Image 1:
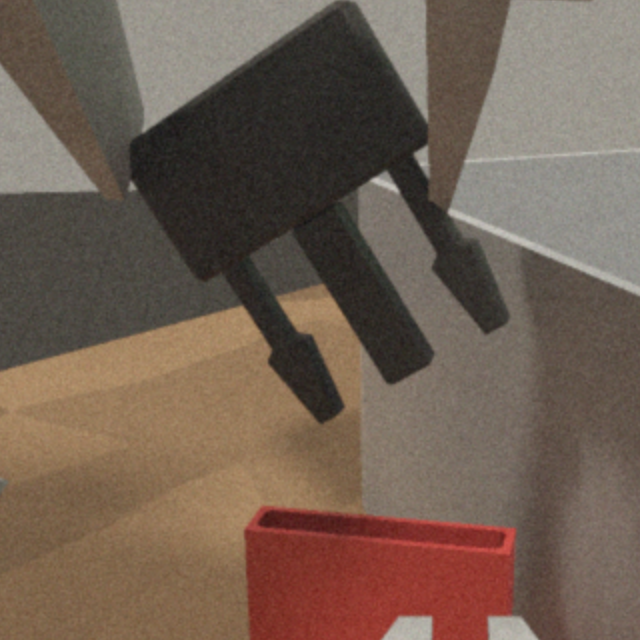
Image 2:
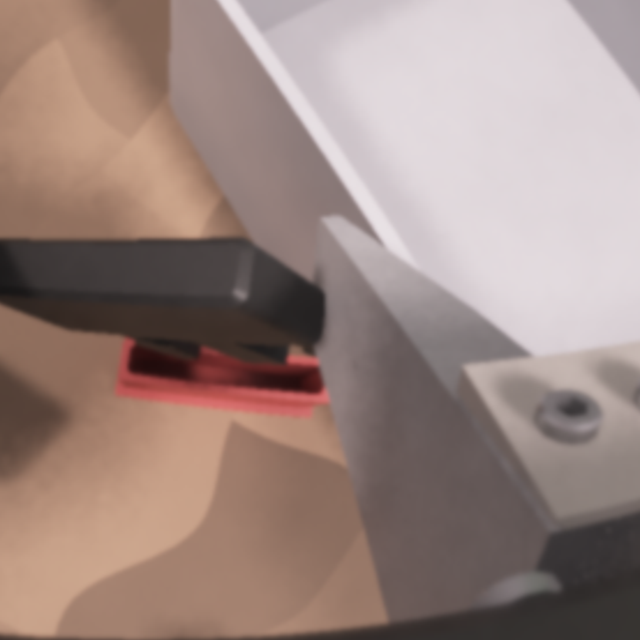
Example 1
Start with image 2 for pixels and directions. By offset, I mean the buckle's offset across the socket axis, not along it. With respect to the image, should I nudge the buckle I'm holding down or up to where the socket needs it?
down
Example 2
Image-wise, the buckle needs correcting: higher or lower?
Lower
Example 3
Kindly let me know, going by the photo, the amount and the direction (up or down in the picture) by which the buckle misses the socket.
Up, 1 mm
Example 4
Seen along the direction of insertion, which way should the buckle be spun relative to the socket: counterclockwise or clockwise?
It should be spun counterclockwise.
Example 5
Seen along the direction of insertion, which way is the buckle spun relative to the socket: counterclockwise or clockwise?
It's spun clockwise.
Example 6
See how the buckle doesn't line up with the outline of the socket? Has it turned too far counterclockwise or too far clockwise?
clockwise
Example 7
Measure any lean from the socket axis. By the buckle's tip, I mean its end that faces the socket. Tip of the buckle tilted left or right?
Right
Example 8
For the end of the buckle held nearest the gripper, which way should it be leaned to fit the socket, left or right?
right
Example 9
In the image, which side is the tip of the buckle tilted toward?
Right
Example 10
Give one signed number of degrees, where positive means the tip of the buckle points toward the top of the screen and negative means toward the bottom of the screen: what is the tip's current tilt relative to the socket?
-6
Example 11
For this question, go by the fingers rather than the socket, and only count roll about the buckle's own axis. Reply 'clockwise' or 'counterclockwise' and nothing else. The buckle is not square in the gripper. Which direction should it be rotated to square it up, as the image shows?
counterclockwise
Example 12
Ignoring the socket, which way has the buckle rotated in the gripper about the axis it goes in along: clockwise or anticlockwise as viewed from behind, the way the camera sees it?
clockwise
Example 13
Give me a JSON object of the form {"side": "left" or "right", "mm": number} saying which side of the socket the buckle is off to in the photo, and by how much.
{"side": "right", "mm": 5}
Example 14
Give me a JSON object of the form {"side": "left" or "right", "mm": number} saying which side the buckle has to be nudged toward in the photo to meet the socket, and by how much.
{"side": "left", "mm": 5}
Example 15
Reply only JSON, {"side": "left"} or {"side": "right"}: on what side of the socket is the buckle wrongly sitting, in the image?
{"side": "right"}
